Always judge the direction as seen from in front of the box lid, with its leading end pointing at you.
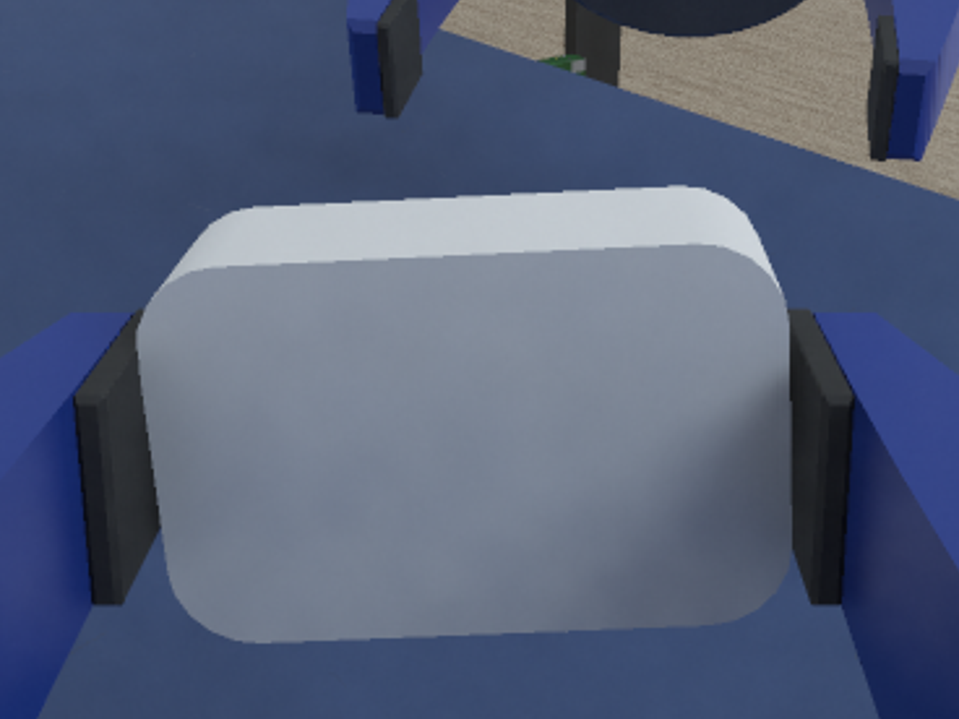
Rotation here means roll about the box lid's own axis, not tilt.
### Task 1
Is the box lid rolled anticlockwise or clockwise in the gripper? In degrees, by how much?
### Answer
Clockwise, 3.3°
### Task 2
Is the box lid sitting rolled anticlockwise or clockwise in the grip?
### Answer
Clockwise
